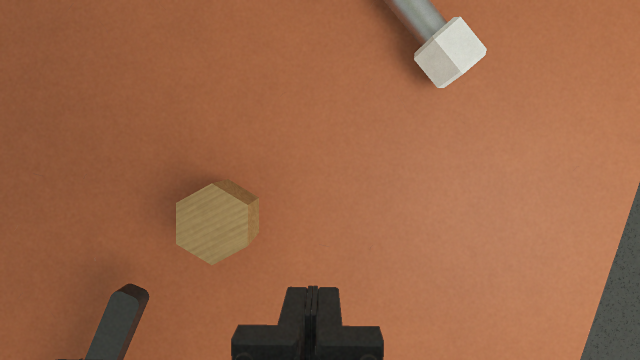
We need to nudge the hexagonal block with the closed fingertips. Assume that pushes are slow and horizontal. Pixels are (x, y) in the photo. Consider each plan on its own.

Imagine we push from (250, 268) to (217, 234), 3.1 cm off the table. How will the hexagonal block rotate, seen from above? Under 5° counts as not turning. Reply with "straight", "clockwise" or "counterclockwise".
clockwise

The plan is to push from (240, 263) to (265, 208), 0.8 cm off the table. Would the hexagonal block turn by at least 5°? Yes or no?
Yes

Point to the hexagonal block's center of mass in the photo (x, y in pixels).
(220, 219)

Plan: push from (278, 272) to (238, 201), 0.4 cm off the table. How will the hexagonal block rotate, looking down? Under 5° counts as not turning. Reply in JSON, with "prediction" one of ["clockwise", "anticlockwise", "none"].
{"prediction": "anticlockwise"}
